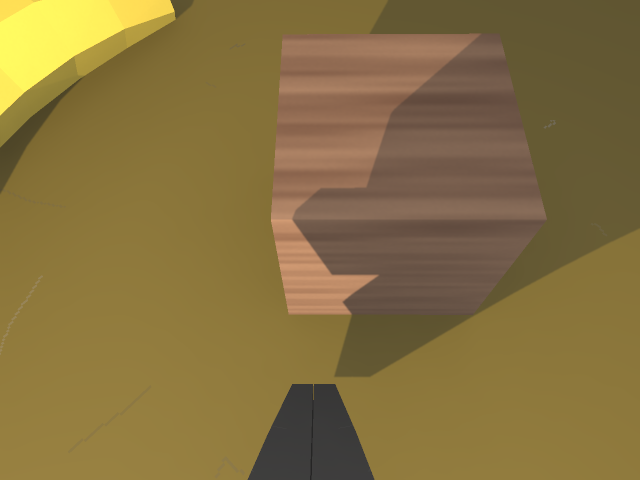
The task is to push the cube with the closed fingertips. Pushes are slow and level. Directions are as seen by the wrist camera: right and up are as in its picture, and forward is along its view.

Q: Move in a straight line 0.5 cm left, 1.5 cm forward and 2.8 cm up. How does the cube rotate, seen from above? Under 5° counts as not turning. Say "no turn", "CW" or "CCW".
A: CW

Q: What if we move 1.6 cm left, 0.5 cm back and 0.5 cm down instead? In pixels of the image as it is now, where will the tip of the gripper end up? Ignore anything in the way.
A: (220, 450)

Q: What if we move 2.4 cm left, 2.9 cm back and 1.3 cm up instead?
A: (116, 392)
